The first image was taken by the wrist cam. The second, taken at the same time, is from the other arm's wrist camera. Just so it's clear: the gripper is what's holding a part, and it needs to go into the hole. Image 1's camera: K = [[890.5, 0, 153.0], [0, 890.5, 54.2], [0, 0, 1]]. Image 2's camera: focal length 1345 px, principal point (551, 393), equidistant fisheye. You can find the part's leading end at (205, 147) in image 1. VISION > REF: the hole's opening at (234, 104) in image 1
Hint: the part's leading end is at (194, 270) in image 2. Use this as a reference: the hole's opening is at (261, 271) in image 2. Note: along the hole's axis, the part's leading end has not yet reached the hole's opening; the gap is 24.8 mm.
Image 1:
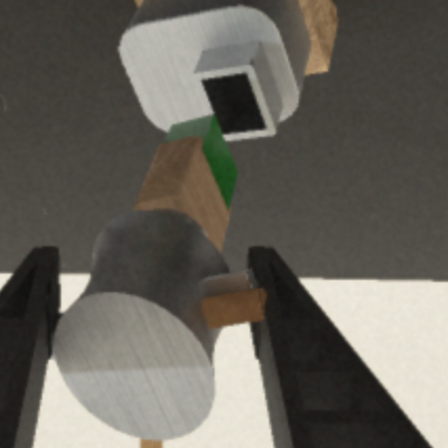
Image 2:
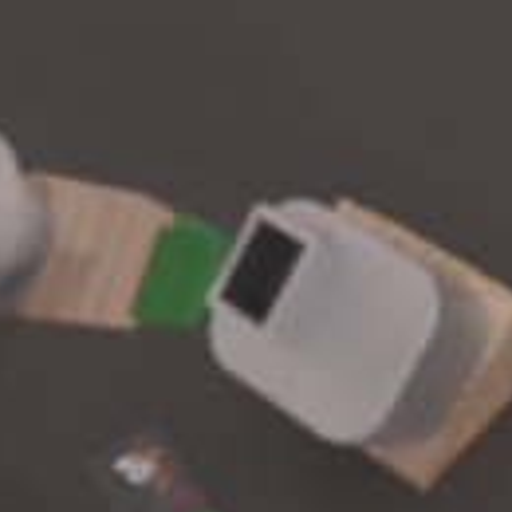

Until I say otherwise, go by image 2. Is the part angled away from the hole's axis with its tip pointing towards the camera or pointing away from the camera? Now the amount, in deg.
8° towards
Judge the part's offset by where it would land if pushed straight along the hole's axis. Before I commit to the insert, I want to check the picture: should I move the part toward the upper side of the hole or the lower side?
Move it toward the upper side in the picture.
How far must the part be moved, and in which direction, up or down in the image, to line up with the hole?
4.0 mm up
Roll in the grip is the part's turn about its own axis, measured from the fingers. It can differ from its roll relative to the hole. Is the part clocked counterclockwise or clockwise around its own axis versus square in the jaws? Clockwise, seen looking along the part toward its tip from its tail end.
counterclockwise
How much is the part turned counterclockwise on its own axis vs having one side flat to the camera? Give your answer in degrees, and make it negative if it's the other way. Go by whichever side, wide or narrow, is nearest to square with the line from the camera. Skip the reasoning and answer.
-16
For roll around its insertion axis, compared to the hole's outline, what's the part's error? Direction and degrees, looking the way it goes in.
Counterclockwise 4°
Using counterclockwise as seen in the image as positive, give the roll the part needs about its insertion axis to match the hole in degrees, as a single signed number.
-4
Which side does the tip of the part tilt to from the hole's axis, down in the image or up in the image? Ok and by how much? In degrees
6° up
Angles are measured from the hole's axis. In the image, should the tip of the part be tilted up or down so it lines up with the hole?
down
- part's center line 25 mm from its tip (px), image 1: (189, 196)
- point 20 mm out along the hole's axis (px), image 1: (219, 146)
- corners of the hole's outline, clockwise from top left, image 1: (200, 79), (246, 72), (267, 129), (222, 135)
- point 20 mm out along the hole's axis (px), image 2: (209, 254)
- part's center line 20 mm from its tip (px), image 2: (122, 259)
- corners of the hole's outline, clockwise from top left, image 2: (260, 215), (307, 244), (262, 329), (216, 298)
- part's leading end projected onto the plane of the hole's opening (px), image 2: (259, 290)
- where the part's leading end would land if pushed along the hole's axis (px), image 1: (224, 95)
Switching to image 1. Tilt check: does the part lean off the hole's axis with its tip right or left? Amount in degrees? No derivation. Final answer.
1° left
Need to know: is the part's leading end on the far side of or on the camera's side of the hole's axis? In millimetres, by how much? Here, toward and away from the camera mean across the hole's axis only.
2.0 mm to the camera's side
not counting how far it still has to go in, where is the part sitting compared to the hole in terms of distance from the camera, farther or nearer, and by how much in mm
nearer, 2.0 mm
